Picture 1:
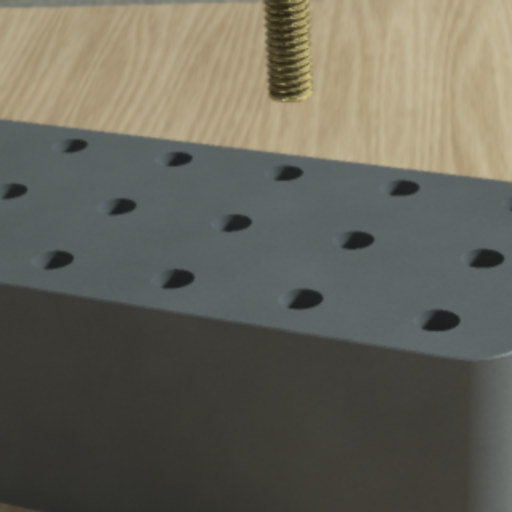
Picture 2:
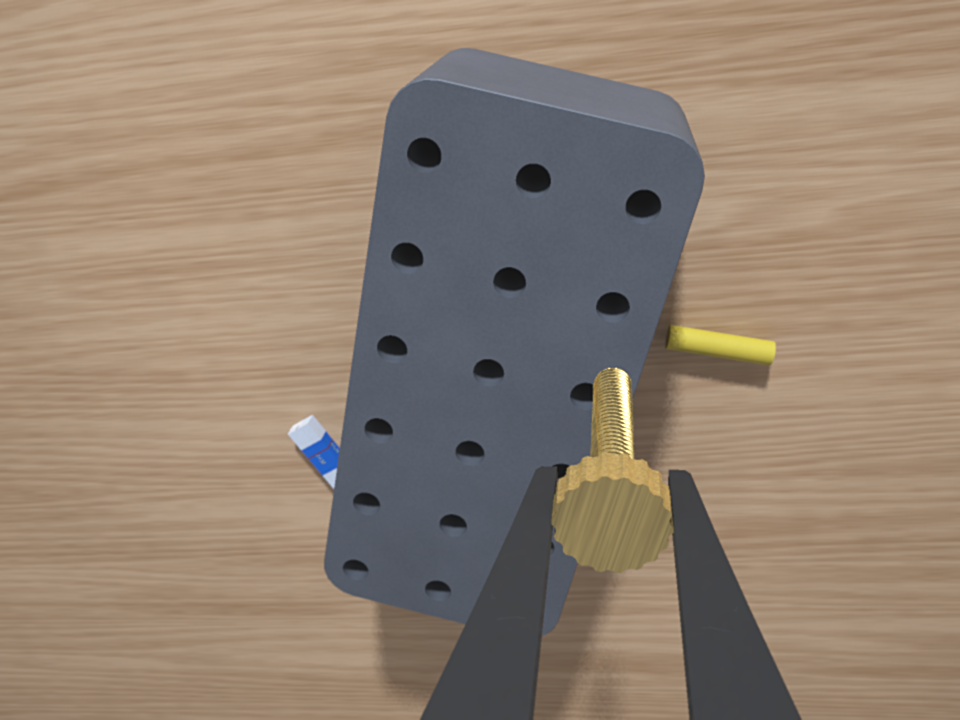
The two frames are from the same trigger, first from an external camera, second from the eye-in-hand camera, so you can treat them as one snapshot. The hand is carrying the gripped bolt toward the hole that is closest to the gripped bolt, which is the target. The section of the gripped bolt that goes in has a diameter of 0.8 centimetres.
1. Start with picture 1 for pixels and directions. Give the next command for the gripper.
It's lined up and straight, so slide it straight in.
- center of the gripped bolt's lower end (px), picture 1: (290, 95)
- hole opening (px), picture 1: (300, 299)
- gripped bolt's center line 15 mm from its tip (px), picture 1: (286, 8)
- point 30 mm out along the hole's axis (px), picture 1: (293, 145)
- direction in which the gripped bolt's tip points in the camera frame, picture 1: [0.05, 0.83, 0.56]
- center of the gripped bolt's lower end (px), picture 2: (612, 383)
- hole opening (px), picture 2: (612, 307)
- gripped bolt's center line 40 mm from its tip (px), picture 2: (612, 498)
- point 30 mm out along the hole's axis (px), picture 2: (612, 362)
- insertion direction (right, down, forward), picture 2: [0.14, -0.46, 0.88]
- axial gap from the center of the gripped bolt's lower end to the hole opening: 0.0393 m
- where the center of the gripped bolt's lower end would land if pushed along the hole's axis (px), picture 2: (612, 307)
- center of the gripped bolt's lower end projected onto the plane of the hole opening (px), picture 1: (299, 299)
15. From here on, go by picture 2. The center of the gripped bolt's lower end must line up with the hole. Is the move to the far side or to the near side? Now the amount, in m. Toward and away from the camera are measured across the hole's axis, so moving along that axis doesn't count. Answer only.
near side, 0.0002 m
